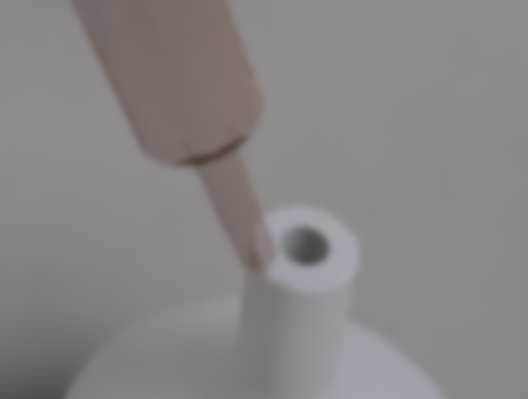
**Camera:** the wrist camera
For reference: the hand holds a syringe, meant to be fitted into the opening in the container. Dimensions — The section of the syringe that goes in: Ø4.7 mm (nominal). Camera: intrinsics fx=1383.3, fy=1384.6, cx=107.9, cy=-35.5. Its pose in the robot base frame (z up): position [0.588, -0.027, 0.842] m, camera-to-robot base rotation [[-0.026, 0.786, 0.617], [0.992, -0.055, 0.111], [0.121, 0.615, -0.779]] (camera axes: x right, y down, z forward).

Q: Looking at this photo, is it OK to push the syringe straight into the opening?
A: No. Swing the syringe's tail end 20° right and 6° to the far side, pivoting on its tip. Shift the syringe 4.5 mm right and 3.6 mm to the far side. Then push it straight in.
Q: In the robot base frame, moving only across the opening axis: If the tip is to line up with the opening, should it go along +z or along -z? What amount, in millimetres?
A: -z, 1.8 mm
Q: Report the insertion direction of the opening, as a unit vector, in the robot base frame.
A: [1.00, 0.00, -0.01]
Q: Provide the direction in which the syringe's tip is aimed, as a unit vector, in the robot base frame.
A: [0.94, 0.35, 0.02]
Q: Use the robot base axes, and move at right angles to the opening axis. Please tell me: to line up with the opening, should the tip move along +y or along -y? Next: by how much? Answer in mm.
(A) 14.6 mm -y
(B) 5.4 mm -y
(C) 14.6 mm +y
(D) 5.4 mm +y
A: D
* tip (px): [258, 255]
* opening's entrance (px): [304, 245]
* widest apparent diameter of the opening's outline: 52 px
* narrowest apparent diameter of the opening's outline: 39 px
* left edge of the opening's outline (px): [279, 240]
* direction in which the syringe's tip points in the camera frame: [0.32, 0.73, 0.61]
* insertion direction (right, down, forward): [-0.03, 0.78, 0.63]
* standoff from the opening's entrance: 1.3 mm
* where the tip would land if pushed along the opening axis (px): [257, 263]
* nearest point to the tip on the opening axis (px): [306, 237]
